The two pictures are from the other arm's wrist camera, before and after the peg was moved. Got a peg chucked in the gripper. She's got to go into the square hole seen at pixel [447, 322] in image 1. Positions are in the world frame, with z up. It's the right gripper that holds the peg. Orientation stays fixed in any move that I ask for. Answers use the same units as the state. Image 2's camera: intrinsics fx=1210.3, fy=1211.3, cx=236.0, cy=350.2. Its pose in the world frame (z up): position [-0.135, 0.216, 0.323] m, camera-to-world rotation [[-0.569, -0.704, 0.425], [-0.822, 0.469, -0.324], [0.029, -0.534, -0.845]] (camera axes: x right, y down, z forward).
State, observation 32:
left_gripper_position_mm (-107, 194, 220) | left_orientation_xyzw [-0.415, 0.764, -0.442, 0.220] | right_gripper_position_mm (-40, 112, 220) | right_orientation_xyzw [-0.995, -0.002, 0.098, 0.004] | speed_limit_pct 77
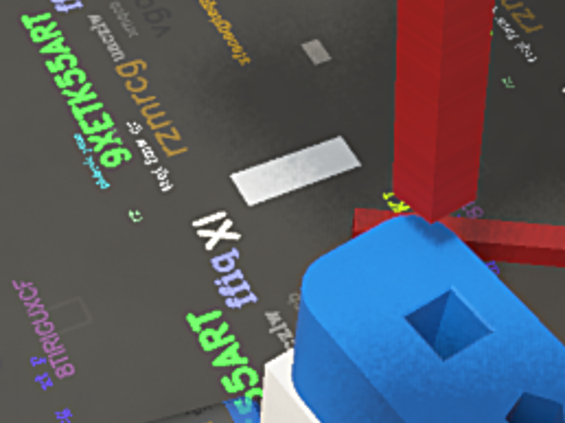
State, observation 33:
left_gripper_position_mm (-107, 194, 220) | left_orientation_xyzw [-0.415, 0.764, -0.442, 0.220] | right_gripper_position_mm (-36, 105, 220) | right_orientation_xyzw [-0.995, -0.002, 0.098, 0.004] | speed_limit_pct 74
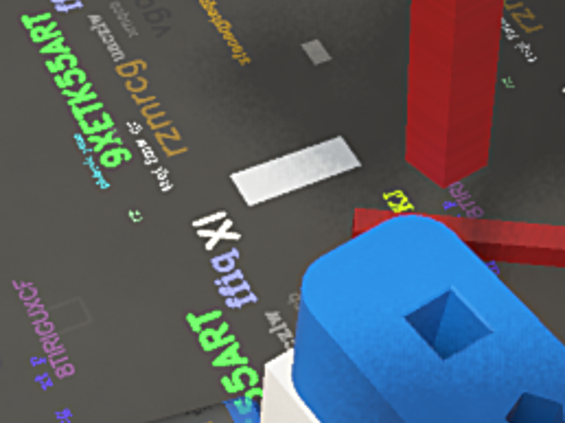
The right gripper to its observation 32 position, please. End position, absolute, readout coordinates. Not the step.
(-40, 112, 220)
